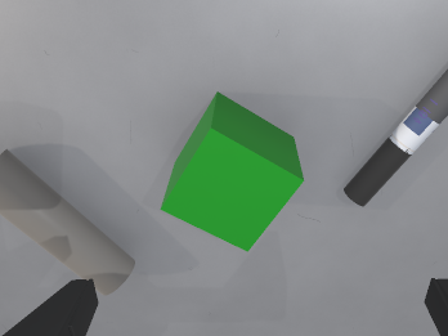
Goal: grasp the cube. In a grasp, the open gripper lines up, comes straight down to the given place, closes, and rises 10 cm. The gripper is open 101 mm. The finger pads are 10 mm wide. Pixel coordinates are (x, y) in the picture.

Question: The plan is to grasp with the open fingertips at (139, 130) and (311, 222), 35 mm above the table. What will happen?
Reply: It's held firmly, and lifts cleanly.
